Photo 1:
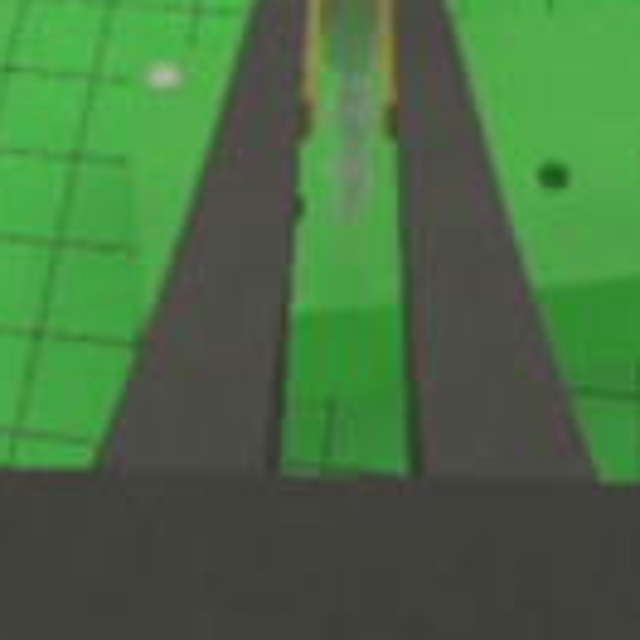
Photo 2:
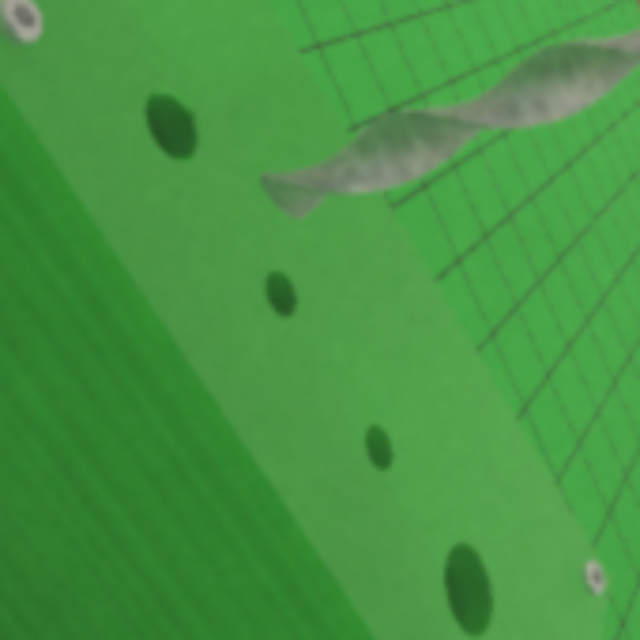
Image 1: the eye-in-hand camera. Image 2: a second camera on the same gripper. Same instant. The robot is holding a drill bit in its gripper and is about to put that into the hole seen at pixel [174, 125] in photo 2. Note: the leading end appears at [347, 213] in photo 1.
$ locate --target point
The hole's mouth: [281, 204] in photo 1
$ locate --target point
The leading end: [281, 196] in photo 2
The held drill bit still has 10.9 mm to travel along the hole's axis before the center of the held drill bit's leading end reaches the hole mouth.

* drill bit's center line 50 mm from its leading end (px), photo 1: [349, 30]
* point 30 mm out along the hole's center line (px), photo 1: [275, 108]
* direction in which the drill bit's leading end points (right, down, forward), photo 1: [0.02, 0.60, 0.80]
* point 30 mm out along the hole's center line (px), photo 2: [431, 12]
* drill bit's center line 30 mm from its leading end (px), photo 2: [559, 80]
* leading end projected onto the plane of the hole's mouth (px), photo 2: [187, 235]
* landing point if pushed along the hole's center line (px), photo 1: [347, 244]

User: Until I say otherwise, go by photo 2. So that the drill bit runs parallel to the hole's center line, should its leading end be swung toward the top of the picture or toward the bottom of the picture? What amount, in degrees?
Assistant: 0°

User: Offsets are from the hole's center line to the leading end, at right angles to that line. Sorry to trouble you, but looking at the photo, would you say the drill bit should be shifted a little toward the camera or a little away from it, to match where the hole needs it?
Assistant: away

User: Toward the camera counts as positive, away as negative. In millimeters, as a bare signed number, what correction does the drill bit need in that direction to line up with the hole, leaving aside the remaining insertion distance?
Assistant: -5.5
